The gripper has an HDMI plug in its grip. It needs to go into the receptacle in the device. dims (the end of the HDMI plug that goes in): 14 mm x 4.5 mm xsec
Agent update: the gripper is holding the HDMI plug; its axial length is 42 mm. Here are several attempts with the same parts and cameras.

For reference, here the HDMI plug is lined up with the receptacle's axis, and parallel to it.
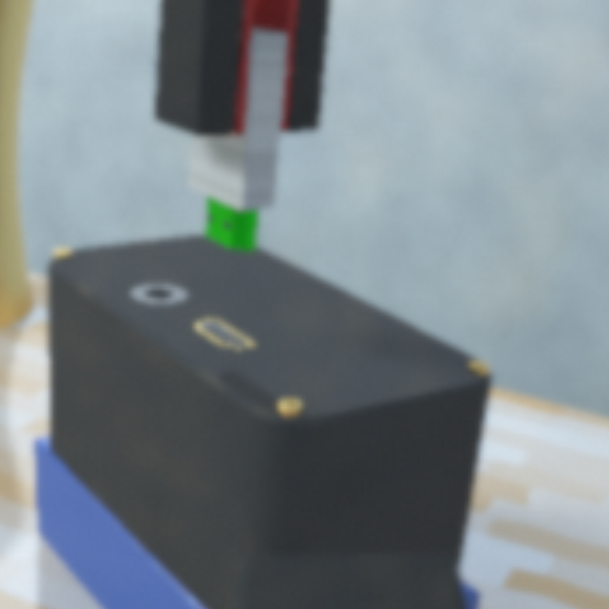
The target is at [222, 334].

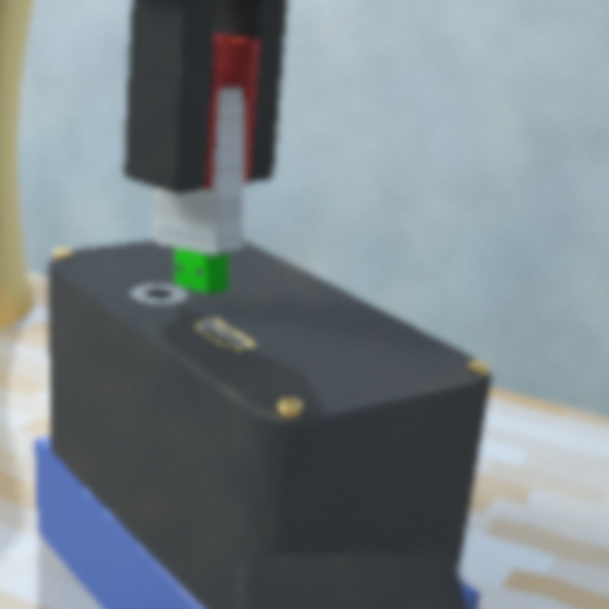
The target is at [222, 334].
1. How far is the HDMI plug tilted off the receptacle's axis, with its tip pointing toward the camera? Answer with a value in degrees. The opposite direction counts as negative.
6.2
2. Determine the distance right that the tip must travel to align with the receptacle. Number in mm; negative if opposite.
5.4
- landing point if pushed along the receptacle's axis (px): [197, 309]
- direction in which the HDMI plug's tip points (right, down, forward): [-0.01, 0.94, 0.35]
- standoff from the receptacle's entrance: 4.8 mm
